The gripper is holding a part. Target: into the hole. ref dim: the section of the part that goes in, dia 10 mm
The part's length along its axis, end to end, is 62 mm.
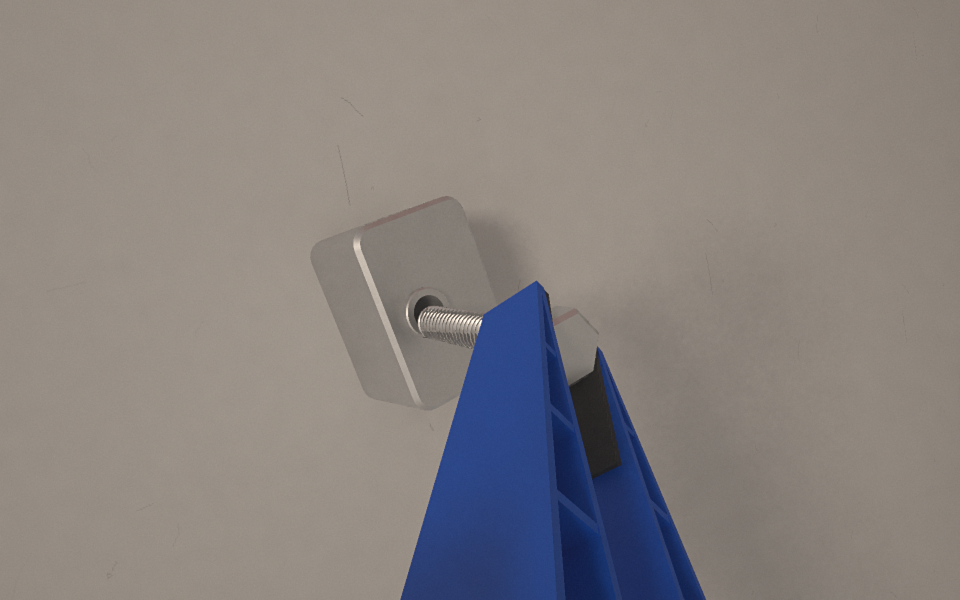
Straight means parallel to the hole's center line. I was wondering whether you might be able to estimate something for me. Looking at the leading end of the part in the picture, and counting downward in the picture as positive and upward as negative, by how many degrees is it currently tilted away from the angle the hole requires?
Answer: -6°

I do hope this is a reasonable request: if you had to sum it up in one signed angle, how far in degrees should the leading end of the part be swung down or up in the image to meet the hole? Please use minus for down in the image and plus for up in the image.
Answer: -6°

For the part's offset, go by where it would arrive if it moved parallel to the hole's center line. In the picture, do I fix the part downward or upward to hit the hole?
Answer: Fix it upward in the picture.

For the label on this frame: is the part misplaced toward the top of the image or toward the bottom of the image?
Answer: Bottom

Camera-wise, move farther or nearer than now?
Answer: Farther
